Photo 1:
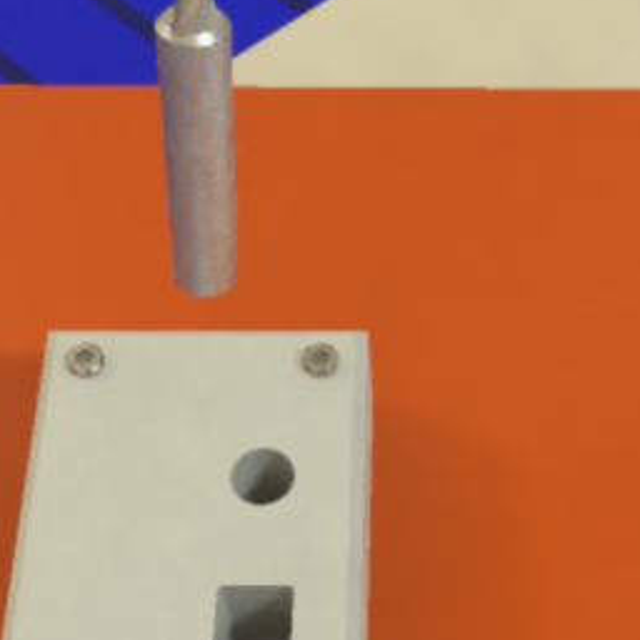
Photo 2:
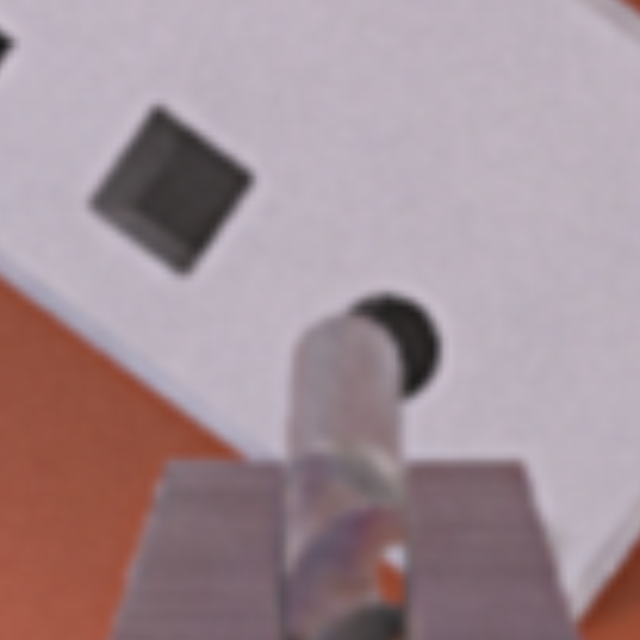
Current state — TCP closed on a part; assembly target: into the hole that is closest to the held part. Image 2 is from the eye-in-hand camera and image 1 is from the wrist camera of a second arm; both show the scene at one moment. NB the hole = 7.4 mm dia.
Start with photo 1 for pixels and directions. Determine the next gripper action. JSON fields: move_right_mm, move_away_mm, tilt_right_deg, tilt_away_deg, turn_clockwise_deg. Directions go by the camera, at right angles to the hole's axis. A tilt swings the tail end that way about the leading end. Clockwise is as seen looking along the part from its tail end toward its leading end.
{"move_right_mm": 1.3, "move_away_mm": -2.5, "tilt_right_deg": -7, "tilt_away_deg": -12, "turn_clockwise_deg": 0}
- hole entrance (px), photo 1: (262, 476)
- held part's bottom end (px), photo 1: (205, 279)
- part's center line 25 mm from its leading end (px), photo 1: (194, 56)
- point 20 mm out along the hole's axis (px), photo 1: (243, 388)
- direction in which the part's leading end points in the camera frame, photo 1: [-0.09, 0.69, 0.72]
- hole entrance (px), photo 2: (386, 349)
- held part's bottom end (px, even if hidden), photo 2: (345, 364)
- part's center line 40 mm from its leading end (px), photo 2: (345, 570)
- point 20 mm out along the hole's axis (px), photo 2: (341, 360)
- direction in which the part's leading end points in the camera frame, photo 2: [0.00, -0.31, 0.95]
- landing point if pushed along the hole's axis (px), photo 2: (427, 344)
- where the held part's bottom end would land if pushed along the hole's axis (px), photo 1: (247, 460)
